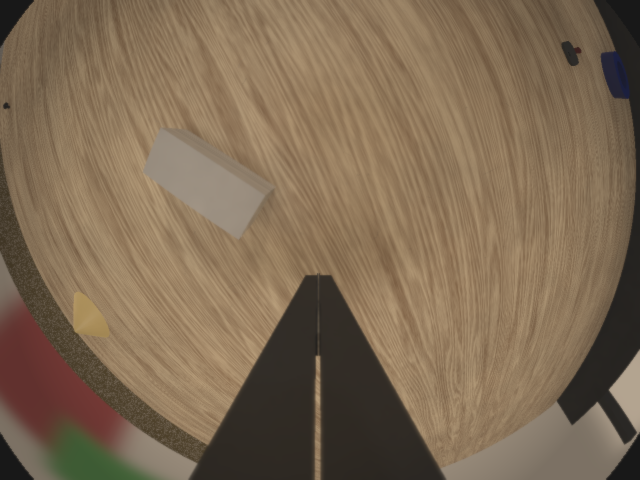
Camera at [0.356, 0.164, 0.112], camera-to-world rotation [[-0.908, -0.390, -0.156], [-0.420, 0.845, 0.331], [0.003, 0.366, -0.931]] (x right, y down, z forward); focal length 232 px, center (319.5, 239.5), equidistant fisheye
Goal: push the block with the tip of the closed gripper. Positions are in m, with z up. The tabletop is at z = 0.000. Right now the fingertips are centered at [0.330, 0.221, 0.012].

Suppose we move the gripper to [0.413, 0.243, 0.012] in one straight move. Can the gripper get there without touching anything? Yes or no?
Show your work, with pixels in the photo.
Path of the gripper's tip: [318, 283] to [167, 254]
Height above the table: 0.012 m to 0.012 m
Nothing is in the way.
Answer: Yes
